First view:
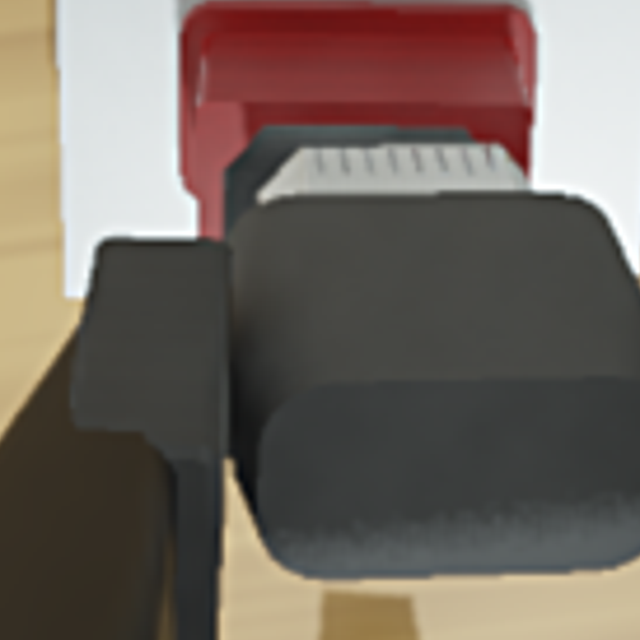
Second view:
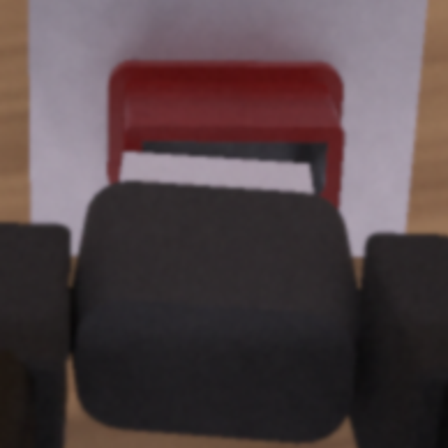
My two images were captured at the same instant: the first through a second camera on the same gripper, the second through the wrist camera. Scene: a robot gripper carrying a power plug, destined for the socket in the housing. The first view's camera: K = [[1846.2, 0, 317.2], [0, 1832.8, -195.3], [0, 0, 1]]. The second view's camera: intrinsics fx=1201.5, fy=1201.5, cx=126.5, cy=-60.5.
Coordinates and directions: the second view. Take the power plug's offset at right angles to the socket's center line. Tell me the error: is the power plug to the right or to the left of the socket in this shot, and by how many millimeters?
To the left, 2.4 millimeters
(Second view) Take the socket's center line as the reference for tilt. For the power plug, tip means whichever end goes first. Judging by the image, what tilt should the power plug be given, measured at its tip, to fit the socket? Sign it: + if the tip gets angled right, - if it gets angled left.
-4°
